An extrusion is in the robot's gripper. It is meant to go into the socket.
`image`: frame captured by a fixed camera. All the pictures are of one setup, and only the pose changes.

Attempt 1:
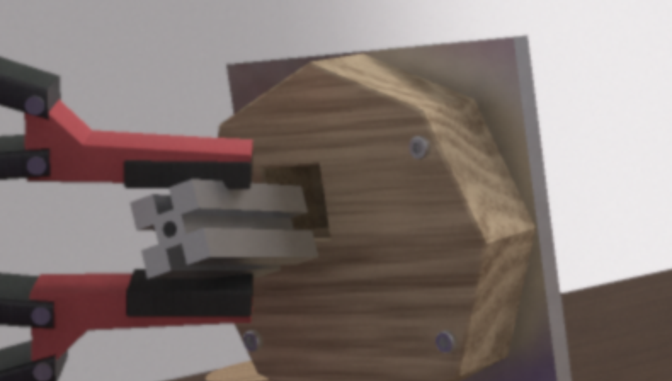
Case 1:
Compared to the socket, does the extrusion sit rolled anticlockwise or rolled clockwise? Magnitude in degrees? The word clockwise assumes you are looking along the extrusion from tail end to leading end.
anticlockwise, 14°

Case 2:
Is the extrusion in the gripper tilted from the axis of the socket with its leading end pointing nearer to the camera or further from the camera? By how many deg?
further, 9°

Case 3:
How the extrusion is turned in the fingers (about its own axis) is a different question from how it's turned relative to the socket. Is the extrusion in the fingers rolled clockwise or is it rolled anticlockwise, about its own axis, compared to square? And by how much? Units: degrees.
anticlockwise, 24°

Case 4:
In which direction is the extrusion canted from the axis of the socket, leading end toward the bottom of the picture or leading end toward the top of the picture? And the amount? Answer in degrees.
down, 9°

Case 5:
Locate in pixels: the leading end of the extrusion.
(280, 231)

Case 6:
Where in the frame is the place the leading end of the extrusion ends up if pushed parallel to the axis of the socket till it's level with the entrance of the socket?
(304, 225)

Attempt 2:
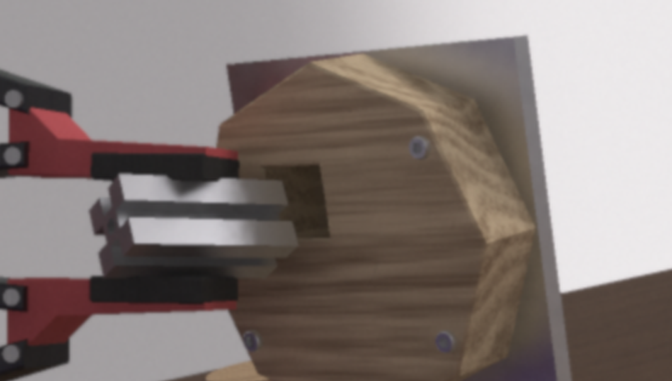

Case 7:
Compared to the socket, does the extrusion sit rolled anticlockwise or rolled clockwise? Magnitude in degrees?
anticlockwise, 27°

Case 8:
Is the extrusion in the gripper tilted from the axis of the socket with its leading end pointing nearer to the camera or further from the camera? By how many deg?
nearer, 16°

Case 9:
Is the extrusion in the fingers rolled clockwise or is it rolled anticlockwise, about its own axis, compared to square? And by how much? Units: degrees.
anticlockwise, 27°

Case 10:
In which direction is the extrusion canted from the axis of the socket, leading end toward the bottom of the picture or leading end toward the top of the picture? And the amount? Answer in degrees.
down, 14°

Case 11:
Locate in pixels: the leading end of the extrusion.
(273, 230)

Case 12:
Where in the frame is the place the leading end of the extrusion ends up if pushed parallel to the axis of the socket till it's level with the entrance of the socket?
(289, 225)

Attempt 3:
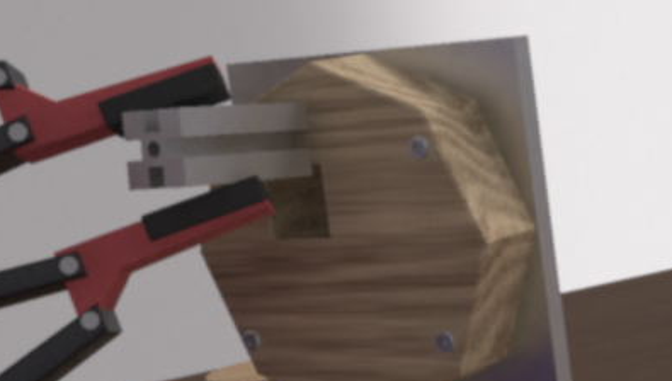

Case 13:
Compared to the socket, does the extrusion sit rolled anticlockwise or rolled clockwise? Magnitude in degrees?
0°

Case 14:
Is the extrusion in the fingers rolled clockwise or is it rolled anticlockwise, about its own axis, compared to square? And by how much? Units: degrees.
clockwise, 17°

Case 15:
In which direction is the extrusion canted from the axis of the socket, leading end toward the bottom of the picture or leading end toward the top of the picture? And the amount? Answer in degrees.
down, 5°

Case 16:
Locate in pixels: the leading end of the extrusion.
(281, 140)

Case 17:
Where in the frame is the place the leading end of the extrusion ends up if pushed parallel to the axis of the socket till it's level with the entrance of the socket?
(287, 139)

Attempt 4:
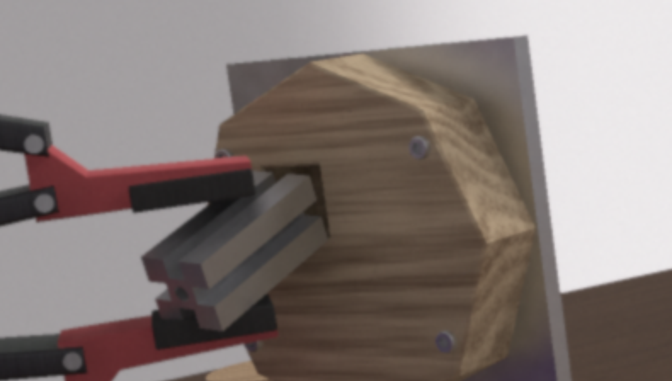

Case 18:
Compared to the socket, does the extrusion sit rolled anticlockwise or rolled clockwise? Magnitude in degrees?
clockwise, 7°

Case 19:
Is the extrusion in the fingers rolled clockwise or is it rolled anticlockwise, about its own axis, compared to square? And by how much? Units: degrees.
clockwise, 8°

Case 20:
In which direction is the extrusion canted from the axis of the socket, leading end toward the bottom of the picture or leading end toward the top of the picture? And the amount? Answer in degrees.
up, 19°

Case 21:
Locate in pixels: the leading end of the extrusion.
(289, 205)

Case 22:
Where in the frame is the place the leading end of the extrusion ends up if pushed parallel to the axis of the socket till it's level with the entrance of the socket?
(300, 202)

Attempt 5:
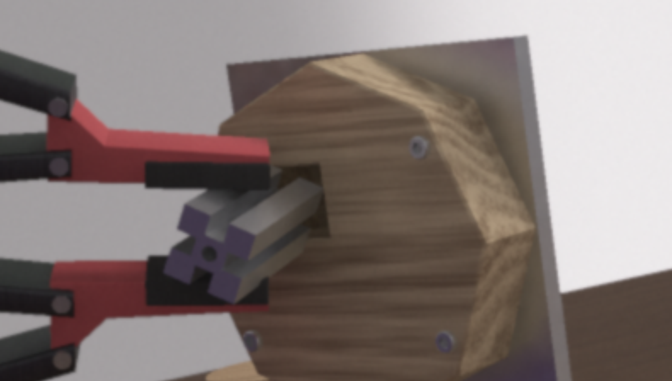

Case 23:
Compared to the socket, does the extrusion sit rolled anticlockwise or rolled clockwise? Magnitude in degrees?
clockwise, 30°

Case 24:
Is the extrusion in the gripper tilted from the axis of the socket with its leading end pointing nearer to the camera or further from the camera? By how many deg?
further, 17°

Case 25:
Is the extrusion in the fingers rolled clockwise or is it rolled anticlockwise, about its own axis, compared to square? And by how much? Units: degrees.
clockwise, 18°

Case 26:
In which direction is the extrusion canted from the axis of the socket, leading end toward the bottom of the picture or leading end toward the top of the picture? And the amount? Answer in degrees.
up, 9°

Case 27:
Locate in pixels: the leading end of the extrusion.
(280, 205)

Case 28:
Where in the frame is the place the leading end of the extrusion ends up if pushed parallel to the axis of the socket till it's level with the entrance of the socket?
(290, 203)

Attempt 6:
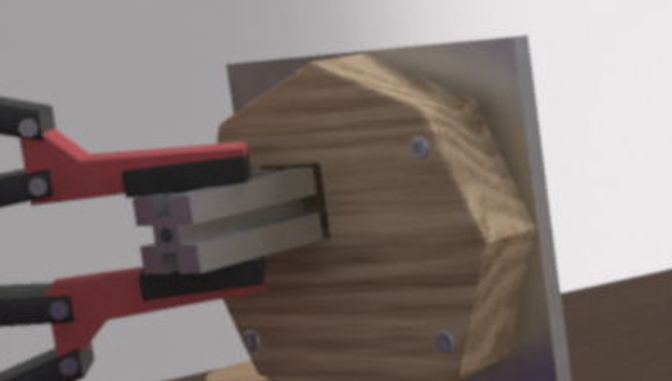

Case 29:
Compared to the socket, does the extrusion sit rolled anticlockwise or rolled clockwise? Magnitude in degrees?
0°

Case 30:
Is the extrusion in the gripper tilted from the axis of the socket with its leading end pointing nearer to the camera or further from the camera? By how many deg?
0°

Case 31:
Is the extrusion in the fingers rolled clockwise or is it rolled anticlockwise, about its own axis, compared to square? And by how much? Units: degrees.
0°

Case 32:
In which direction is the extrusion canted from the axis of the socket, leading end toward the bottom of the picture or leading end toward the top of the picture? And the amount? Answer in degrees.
0°

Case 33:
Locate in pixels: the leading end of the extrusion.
(289, 204)

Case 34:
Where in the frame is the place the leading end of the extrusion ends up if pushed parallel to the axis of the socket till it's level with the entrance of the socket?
(295, 203)

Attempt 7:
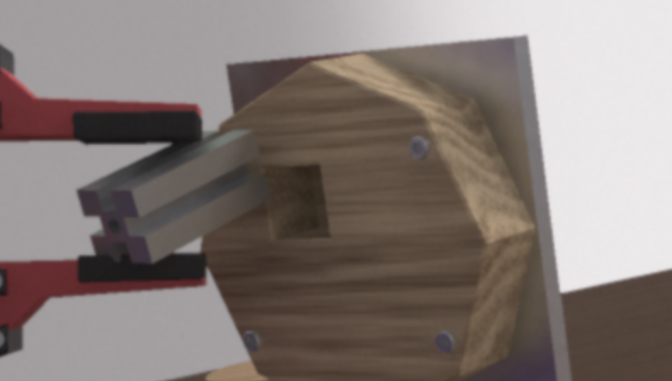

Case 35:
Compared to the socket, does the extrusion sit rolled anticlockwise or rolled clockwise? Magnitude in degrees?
clockwise, 2°

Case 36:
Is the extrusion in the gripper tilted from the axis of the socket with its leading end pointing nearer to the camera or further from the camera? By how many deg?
nearer, 2°

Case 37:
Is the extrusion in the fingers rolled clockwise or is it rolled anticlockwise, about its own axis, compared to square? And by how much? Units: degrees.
clockwise, 3°

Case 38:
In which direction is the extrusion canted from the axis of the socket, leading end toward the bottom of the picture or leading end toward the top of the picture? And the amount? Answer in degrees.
up, 11°

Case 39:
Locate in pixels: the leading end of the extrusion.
(235, 164)

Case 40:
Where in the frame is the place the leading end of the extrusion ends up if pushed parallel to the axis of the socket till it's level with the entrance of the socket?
(251, 161)
